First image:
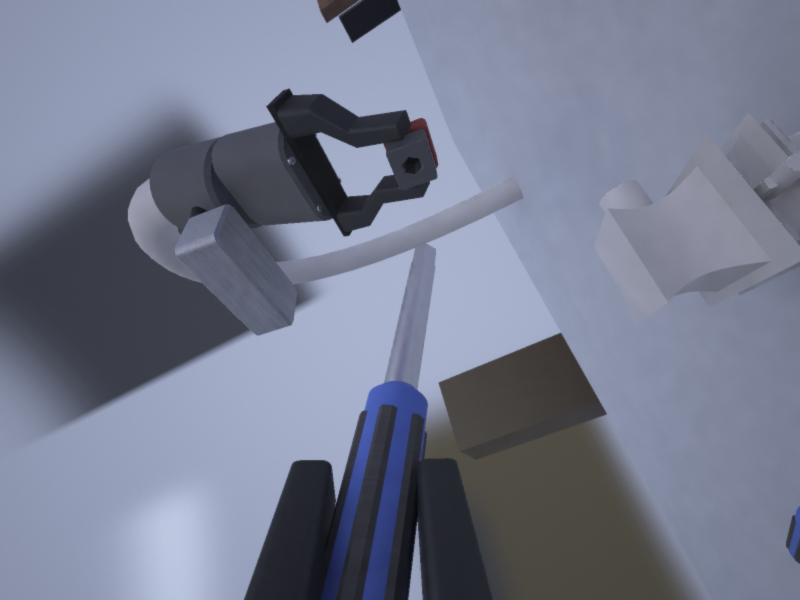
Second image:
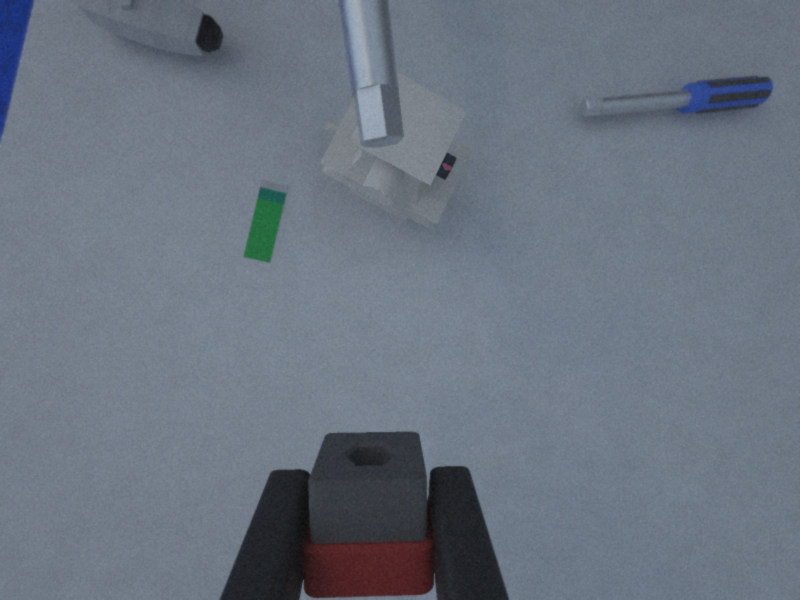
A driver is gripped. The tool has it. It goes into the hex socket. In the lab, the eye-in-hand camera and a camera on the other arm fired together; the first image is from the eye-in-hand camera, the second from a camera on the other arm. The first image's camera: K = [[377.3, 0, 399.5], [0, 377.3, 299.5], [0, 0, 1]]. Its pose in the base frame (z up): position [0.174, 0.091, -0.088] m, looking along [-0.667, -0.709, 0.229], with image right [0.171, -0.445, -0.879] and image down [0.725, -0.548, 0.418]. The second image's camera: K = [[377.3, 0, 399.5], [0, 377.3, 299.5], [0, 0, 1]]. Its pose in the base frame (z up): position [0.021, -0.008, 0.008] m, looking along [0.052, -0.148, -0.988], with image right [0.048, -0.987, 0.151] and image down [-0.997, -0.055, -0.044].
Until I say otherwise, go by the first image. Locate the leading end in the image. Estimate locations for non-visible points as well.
(425, 252)
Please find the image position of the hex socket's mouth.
(412, 166)
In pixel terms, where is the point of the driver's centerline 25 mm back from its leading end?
(418, 291)
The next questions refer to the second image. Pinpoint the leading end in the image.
(382, 143)
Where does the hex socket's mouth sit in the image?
(370, 453)
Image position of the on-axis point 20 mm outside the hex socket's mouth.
(369, 365)
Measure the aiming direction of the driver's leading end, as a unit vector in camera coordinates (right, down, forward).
[0.13, 0.96, 0.23]
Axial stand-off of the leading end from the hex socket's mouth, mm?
68 mm
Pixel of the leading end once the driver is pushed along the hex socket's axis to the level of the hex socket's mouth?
(384, 448)
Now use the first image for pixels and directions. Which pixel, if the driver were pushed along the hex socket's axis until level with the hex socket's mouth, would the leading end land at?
(417, 170)
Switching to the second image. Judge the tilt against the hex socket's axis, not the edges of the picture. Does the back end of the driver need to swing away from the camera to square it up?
Yes
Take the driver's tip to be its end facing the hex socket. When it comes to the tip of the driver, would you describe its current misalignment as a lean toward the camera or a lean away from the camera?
Away
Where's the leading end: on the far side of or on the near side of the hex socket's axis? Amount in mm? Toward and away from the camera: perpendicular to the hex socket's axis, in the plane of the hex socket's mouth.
Far side, 2 mm
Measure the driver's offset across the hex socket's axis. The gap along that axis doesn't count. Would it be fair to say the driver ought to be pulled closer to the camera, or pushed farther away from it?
pulled
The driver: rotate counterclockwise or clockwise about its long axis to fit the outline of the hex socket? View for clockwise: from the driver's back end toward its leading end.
Counterclockwise
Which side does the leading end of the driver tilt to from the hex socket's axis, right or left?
Right
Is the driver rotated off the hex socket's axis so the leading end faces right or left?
Right
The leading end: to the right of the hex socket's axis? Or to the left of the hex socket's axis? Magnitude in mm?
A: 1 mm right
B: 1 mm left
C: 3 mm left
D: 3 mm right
D
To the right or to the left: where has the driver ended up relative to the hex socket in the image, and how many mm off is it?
To the right, 3 mm
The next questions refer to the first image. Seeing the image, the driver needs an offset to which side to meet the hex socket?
The left
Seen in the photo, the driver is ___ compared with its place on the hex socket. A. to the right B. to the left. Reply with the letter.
A
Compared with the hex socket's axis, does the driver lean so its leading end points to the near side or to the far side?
Far side
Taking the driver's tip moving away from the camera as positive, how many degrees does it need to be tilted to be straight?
-6°
